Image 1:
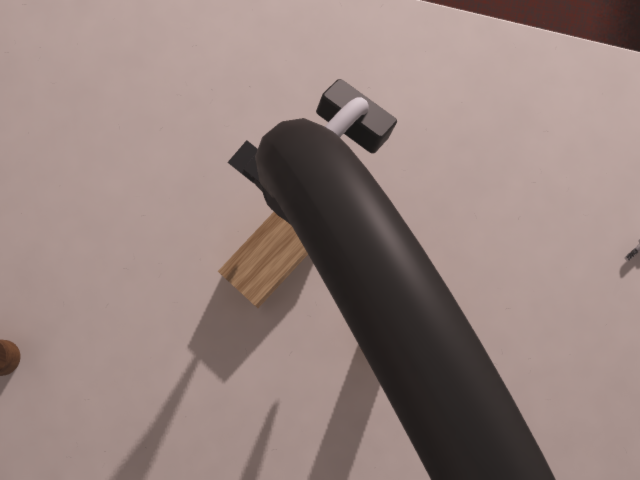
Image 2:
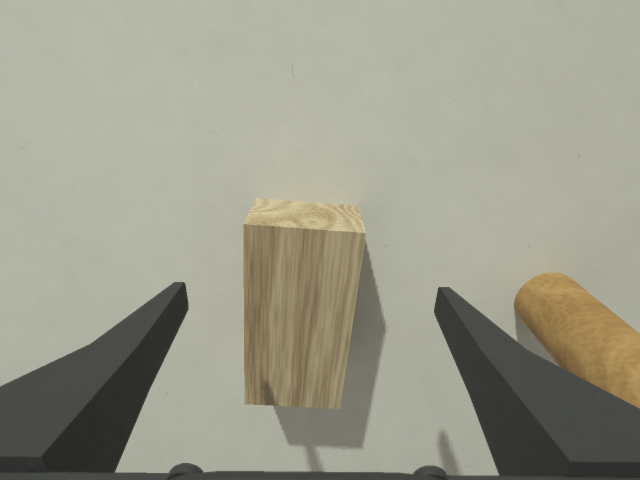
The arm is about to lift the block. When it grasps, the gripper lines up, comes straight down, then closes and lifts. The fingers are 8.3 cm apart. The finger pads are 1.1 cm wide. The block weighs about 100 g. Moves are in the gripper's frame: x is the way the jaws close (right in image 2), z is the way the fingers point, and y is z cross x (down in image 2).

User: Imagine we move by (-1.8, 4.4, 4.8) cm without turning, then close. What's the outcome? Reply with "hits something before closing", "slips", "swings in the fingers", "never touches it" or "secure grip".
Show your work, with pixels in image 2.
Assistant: Open fingertips: (192, 315) and (358, 317)
Their height above the table: 1.8 cm
Way in: clear.
The fingers overlap it by 1.5 cm from their tips.
Width at the pads: 4.9 cm
Once gripped, the pads press on it head-on.
Weight: about 100 g
Center of mass: (299, 307), 0.4 cm horizontally from the middle of where it's gripped
The pads can hold that.
Answer: secure grip
